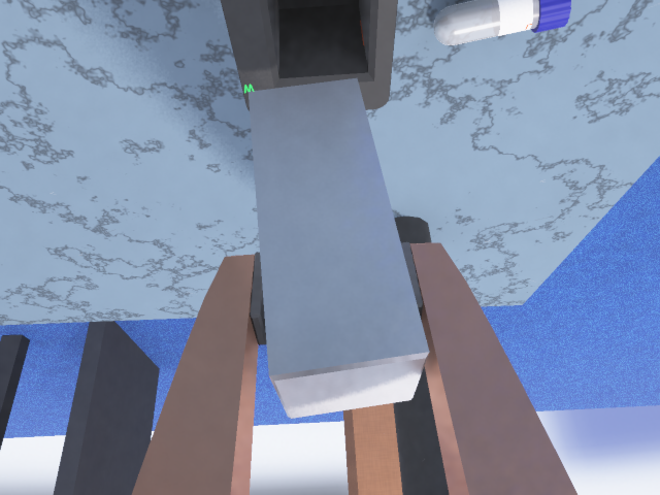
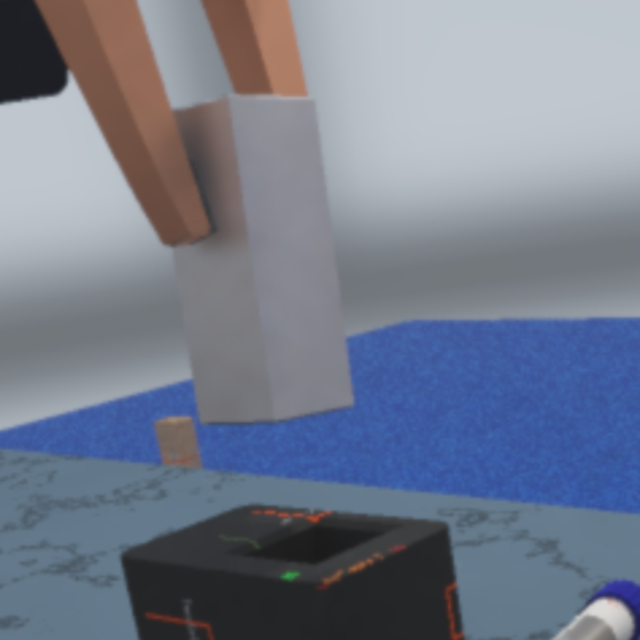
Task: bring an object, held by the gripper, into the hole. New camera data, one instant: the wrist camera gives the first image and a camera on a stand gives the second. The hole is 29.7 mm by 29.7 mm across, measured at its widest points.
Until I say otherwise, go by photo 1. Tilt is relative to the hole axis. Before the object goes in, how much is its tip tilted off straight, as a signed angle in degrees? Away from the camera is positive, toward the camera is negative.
+3°

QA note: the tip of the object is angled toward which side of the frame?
Left

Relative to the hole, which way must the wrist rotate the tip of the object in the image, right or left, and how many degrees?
Right, 5 degrees

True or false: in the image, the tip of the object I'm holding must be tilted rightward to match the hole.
True

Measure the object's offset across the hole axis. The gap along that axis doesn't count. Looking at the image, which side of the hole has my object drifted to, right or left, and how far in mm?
Left, 5.5 mm

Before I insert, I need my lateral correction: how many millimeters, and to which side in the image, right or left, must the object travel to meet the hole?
5.5 mm, right

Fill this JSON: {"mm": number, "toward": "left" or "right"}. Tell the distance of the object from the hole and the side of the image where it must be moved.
{"mm": 5.5, "toward": "right"}

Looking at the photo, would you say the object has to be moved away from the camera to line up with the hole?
No
